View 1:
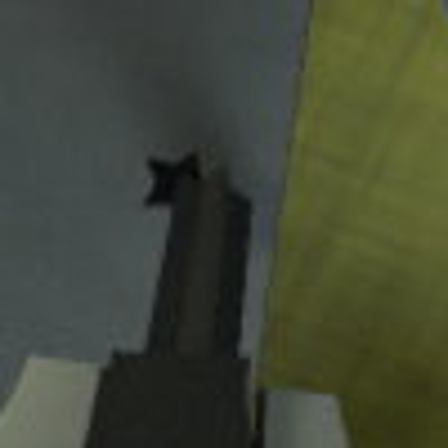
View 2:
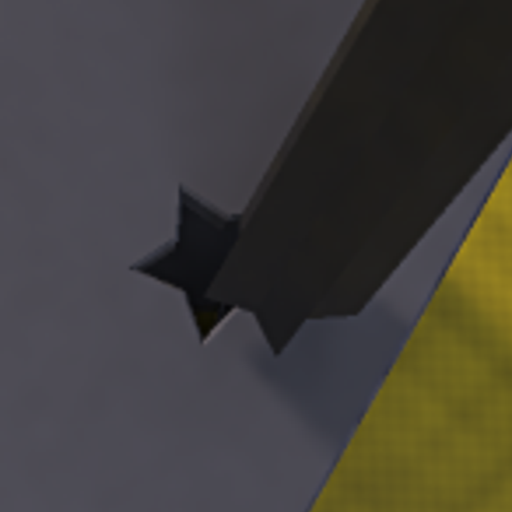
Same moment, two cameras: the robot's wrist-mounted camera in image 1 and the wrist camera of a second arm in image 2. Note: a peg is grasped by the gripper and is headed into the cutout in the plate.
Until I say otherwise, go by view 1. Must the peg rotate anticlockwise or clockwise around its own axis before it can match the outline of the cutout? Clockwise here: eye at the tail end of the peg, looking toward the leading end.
clockwise

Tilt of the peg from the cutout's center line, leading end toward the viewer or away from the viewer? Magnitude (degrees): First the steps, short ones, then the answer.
If it were straight, the peg would be seen about 25° from end-on
It's seen about 25° from end-on
Its tail end leans 25 - 25 = 0°
Final answer: 0°

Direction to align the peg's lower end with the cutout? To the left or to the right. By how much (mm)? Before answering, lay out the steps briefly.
Leading end at [211, 199], cutout at [180, 187]
Gap along the axis ≈ 2.4 mm
Pushed straight in, it lands at [212, 192]
Its miss has a component of 32.8 px to the right
Scale that way ≈ 6.65 px/mm
Offset = 32.8 / 6.65 = 4.9 mm
Final answer: left, 4.9 mm

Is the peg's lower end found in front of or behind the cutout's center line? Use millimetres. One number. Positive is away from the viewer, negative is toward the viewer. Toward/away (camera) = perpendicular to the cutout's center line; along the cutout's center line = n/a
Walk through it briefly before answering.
View 1: leading end at [211, 199], cutout at [180, 187]
View 2: leading end at [282, 283], cutout at [219, 261]
Let g be the gap along the axis, d the offset away from view 1's camera, and s the offset to the right in view 1
s ≈ 4.9 mm
In view 1 it looks 1.0 mm out along the axis: 0.42 g + 0.91 d - 0.02 s = 1.0
In view 2 it looks 0.9 mm out along the axis: 0.44 g - 0.9 d - 0.03 s = 0.9
Solving: g = 2.5 mm, d = 0.1 mm
Final answer: 0.1

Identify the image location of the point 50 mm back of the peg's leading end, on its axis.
[186, 374]

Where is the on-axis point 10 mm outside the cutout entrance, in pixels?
[175, 215]

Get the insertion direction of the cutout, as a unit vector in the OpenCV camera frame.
[0.08, -0.40, 0.91]

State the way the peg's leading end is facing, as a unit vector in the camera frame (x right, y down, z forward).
[0.08, -0.40, 0.91]

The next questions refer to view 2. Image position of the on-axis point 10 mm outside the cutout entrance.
[251, 208]

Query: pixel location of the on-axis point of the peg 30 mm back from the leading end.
[413, 93]

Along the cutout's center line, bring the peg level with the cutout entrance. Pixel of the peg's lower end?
[273, 294]

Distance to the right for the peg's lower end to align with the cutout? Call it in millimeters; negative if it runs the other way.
-4.1
